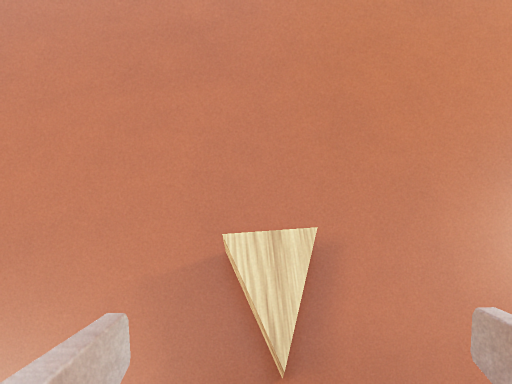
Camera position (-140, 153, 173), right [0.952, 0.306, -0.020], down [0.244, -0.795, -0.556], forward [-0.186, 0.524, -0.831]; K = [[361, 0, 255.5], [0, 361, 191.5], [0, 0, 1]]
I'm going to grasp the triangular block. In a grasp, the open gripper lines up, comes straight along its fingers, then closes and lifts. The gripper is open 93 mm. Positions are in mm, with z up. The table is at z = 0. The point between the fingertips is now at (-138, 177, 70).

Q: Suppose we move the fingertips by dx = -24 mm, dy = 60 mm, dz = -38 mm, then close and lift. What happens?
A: The fingers miss it, and close on air.
